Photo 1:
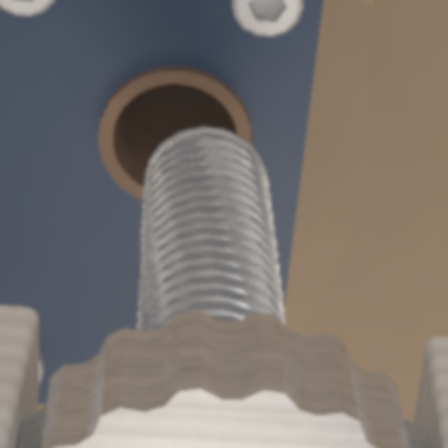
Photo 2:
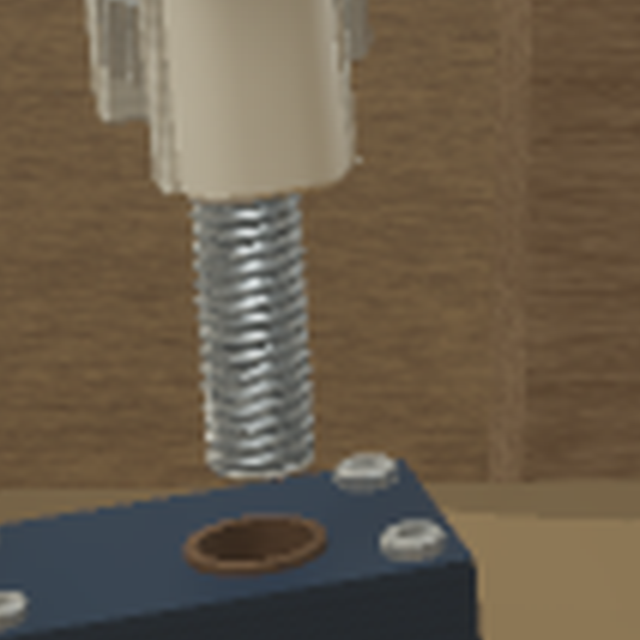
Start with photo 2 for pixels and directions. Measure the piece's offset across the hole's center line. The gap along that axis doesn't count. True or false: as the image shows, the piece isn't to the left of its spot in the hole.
True
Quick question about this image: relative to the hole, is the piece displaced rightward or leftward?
It's displaced rightward.
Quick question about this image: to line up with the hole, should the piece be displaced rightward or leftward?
It should be displaced leftward.
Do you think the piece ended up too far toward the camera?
Yes
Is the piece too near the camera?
Yes
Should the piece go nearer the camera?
No
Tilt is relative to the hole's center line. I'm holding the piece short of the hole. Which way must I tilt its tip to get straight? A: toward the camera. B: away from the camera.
A
